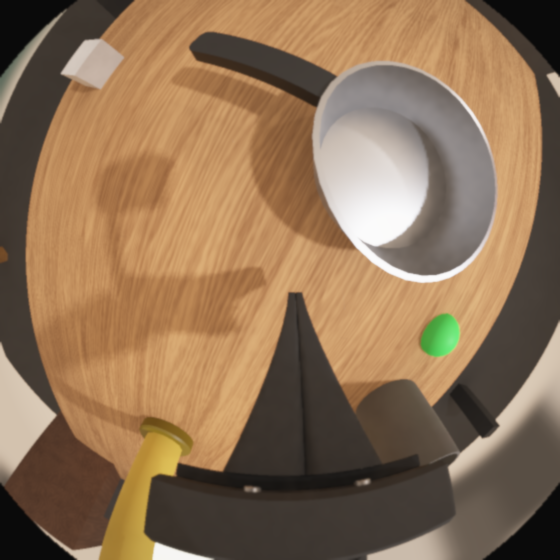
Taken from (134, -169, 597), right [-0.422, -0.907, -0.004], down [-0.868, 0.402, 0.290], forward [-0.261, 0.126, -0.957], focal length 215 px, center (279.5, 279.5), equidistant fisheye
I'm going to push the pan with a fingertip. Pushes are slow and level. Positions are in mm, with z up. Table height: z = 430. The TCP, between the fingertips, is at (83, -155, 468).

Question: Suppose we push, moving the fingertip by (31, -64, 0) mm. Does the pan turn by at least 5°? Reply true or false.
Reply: false
